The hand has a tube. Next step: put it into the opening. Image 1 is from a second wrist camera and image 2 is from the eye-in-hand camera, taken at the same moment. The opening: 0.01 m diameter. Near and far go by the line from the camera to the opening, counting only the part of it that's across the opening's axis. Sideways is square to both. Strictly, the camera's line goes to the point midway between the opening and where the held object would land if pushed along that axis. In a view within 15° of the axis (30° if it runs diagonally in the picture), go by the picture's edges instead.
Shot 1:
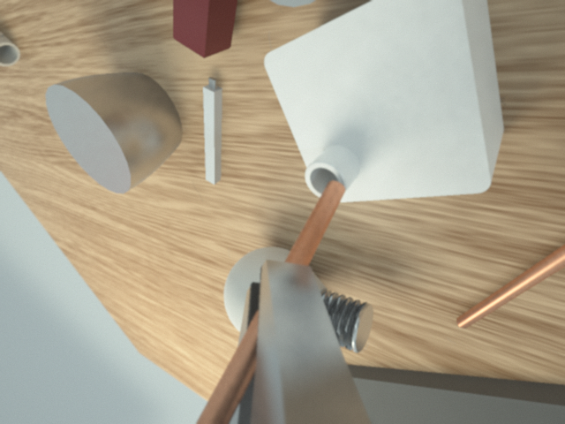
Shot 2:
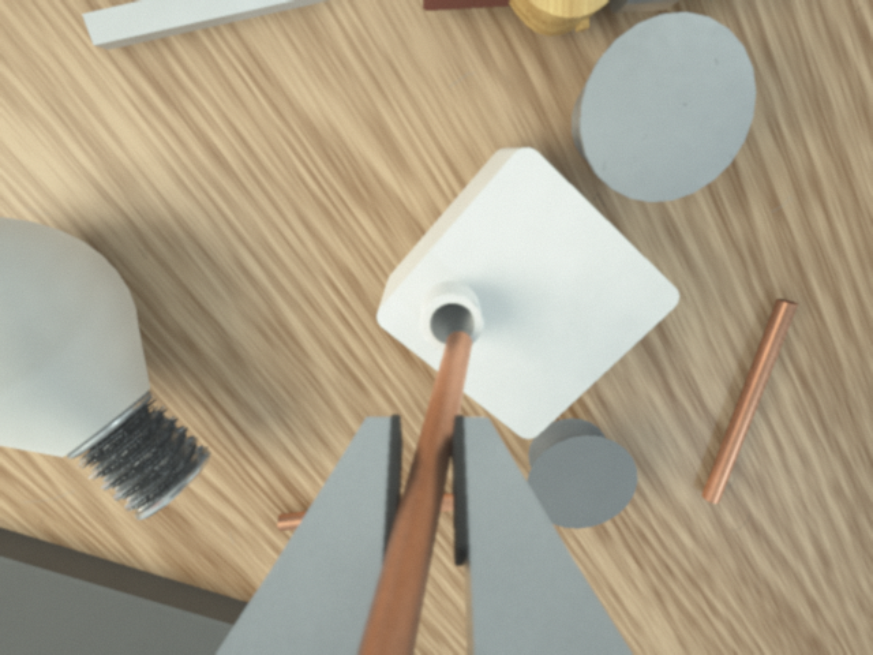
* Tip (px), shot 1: (336, 187)
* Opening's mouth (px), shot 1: (324, 182)
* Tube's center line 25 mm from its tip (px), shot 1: (301, 254)
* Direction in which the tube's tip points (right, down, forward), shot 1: [0.45, -0.74, 0.51]
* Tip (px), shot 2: (459, 342)
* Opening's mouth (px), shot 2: (452, 324)
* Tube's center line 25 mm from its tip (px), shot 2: (443, 411)
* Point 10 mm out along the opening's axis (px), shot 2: (454, 340)
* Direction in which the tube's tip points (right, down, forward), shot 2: [0.16, -0.47, 0.87]
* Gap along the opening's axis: 1 mm
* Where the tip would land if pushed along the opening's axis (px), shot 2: (459, 341)
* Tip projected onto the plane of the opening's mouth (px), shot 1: (337, 186)
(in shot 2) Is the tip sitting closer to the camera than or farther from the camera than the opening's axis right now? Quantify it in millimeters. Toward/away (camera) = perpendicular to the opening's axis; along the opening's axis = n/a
4 mm farther
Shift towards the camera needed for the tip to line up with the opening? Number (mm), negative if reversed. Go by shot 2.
4
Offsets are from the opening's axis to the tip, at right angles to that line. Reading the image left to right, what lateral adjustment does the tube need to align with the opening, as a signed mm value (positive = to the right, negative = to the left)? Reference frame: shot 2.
-1 mm
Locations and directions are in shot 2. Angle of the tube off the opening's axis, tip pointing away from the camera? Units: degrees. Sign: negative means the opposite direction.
-7
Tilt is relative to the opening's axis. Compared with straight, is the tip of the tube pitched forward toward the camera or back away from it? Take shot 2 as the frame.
The tip is pitched forward toward the camera.
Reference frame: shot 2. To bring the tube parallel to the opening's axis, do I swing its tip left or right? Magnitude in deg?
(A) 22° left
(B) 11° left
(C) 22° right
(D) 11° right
B
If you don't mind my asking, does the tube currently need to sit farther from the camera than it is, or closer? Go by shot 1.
farther
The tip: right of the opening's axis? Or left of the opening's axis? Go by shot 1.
Right
